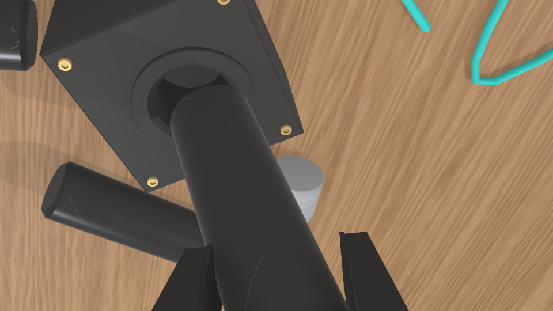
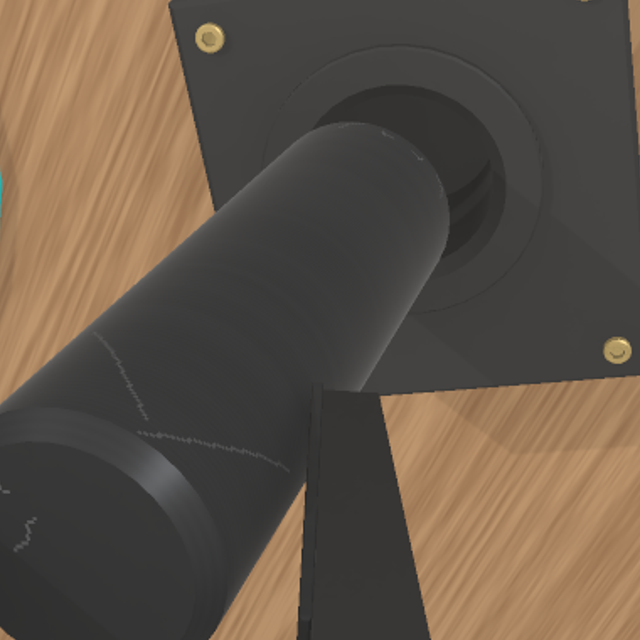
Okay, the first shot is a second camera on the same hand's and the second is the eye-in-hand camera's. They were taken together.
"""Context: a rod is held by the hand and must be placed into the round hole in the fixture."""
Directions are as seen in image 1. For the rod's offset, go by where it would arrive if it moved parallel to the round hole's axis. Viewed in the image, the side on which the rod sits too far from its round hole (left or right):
Right

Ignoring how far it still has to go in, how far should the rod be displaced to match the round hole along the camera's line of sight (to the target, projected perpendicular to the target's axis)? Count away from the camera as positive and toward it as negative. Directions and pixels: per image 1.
+1.0 mm

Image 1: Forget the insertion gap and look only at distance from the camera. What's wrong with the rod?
Too close to the camera.

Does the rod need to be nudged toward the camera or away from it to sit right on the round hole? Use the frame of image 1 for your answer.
Away from it

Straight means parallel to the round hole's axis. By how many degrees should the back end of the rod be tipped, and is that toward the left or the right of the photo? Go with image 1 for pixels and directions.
9.0°, toward the left.

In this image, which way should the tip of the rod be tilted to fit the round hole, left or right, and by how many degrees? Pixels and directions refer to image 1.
Right, 9.0 degrees

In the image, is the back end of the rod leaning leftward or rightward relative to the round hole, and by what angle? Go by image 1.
Rightward, 9.0°
